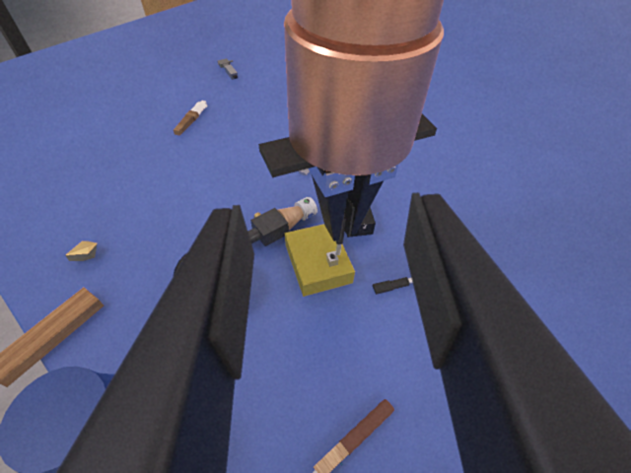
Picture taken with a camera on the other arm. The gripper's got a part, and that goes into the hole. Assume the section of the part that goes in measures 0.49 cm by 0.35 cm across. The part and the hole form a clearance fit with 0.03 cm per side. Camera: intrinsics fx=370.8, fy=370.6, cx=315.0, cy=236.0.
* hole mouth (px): (332, 256)
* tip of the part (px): (337, 253)
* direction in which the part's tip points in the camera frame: [-0.02, 0.62, 0.78]
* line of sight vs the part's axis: 36.3°
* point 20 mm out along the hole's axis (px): (334, 240)
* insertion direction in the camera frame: [-0.02, 0.62, 0.78]
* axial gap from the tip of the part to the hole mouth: 1 mm
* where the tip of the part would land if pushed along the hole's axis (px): (337, 254)
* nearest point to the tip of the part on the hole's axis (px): (332, 255)
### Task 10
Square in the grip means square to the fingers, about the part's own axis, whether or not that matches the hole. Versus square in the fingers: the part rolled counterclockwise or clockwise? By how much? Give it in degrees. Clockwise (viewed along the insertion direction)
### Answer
Can't tell exactly from this view: somewhere between 27.0° clockwise and 18.0° counterclockwise. I'd look again from closer, or from another side.
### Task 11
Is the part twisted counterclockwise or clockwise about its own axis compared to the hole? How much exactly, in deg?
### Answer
Unclear from this view: somewhere between 27.0° clockwise and 19.0° counterclockwise. A closer look or another angle would help.
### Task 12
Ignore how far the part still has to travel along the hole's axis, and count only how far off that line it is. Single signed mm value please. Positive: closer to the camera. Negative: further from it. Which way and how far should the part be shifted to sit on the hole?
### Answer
3
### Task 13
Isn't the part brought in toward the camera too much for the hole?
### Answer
No
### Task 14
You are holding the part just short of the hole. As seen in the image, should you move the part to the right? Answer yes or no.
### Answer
No
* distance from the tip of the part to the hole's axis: 5 mm
